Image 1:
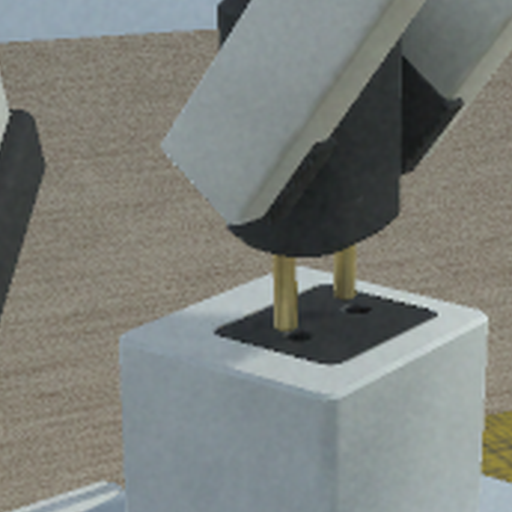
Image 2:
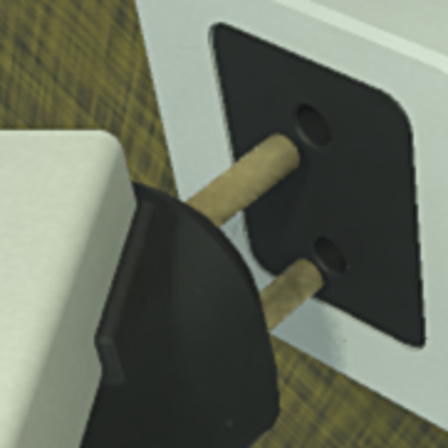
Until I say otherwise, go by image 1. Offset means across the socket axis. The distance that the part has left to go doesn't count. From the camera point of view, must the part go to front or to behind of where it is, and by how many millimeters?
To behind, 0.7 mm
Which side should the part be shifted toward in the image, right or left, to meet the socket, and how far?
Right, 2.2 mm
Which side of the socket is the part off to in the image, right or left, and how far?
Left, 2.2 mm
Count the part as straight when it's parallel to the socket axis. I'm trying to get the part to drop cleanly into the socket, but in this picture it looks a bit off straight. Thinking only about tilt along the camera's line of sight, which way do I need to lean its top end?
Away from the camera
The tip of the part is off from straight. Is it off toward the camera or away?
away
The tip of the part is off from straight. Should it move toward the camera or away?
toward
